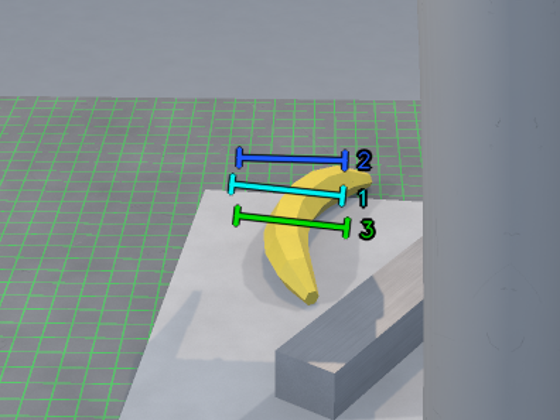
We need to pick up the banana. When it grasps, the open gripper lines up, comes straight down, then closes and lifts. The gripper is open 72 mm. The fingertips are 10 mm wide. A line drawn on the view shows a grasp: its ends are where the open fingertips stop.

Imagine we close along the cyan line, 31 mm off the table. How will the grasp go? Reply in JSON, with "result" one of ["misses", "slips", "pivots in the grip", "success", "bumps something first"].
{"result": "misses"}
